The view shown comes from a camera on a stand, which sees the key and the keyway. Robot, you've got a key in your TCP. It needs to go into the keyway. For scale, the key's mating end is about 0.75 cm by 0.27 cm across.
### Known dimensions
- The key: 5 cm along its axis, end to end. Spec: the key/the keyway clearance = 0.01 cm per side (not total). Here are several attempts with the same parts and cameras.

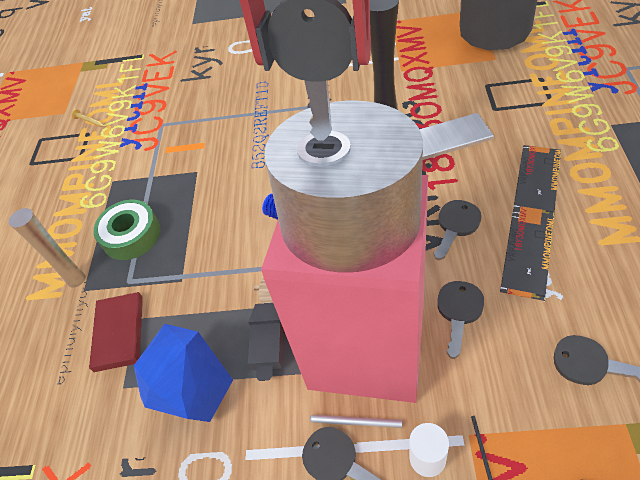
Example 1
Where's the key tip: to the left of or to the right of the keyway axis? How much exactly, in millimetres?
Left, 0.3 mm
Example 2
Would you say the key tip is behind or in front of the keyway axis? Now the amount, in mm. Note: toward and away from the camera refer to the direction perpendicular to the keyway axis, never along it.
In front, 1.9 mm
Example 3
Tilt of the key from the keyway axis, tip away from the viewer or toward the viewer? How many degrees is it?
Toward, 1.8°
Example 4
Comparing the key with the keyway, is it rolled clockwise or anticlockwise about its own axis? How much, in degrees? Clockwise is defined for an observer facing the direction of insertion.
Clockwise, 0.8°
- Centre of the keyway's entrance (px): [323, 146]
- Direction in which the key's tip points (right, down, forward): [0.08, 0.72, 0.69]

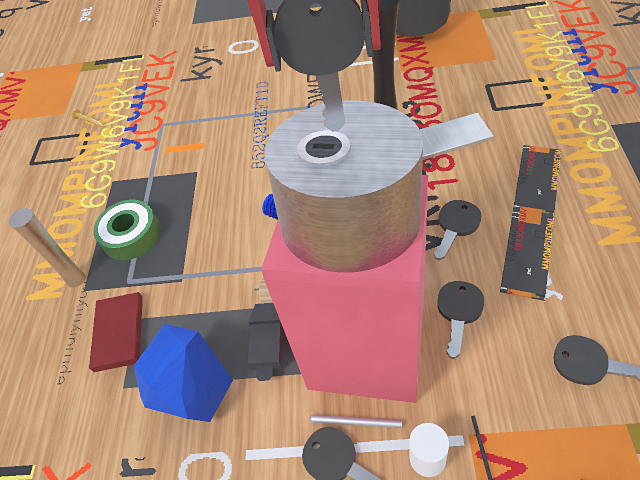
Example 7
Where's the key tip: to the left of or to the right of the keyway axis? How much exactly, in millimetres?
Right, 5.0 mm
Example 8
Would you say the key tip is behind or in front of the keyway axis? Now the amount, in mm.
In front, 1.4 mm
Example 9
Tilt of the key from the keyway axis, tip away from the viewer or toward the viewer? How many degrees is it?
Away, 2.2°
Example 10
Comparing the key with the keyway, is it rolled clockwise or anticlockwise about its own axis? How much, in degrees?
Anticlockwise, 12.8°
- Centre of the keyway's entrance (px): [323, 146]
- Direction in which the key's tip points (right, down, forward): [0.15, 0.66, 0.74]

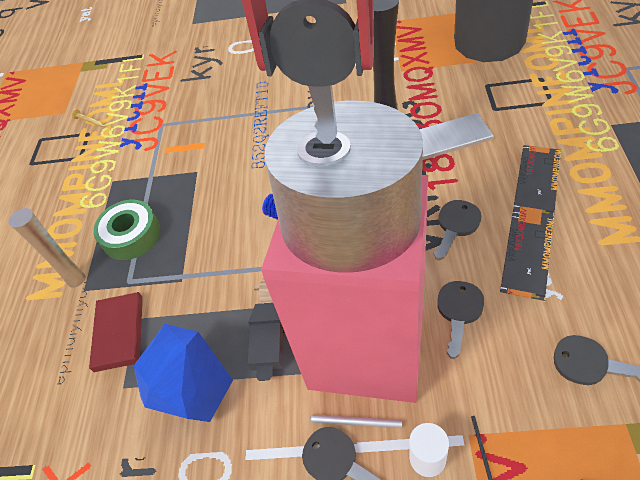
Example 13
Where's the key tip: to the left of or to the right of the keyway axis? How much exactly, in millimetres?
Right, 1.6 mm
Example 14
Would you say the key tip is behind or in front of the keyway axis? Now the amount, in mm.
In front, 3.0 mm
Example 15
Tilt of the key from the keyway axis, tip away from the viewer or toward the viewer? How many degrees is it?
Away, 0.3°
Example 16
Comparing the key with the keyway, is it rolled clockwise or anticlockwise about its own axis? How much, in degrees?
Anticlockwise, 0.1°
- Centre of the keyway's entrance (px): [323, 146]
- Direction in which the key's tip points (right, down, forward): [0.12, 0.69, 0.71]

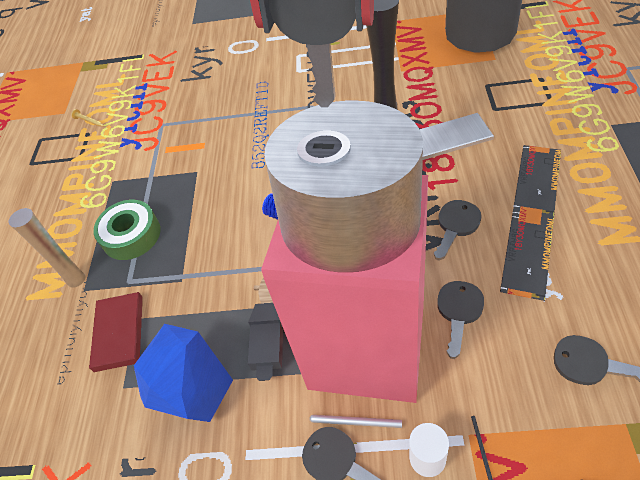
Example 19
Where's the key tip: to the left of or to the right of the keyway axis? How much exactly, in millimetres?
Right, 2.3 mm
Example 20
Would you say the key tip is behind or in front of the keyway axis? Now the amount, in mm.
Behind, 2.1 mm
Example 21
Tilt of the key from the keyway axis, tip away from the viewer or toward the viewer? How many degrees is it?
Toward, 0.4°
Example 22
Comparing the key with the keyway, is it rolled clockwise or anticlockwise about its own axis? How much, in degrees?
Anticlockwise, 1.2°
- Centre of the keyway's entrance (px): [323, 146]
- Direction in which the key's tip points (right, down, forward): [0.10, 0.70, 0.71]

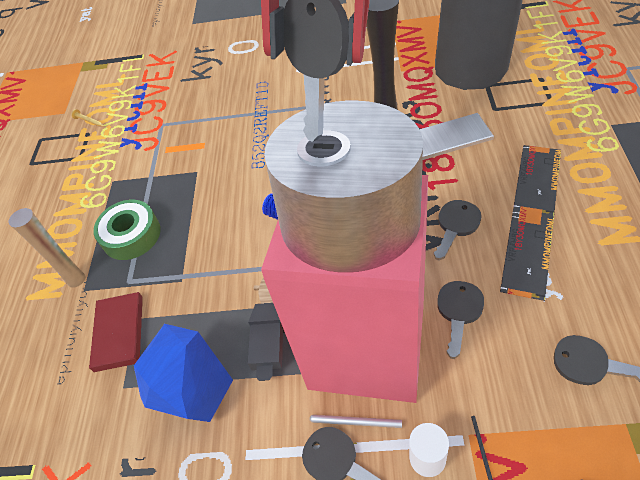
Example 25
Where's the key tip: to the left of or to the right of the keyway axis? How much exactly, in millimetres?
Left, 3.6 mm
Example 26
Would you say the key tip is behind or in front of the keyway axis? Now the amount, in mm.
Behind, 0.8 mm
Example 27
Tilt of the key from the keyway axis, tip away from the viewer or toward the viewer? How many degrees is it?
Toward, 12.7°
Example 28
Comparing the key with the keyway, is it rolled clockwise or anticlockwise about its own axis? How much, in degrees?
Clockwise, 31.5°
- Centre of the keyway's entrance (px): [323, 146]
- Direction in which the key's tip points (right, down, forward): [-0.03, 0.84, 0.54]

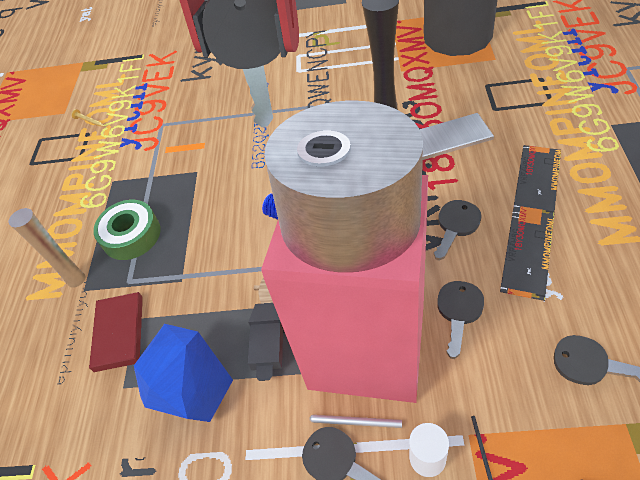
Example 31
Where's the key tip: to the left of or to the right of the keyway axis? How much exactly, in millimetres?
Left, 20.1 mm
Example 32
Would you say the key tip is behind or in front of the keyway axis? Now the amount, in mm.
Behind, 12.4 mm
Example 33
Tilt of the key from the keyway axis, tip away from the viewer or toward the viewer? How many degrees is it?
Toward, 5.1°
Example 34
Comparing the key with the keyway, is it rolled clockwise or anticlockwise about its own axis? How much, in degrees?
Anticlockwise, 19.0°
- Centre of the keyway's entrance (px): [323, 146]
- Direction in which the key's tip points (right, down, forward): [0.11, 0.75, 0.65]
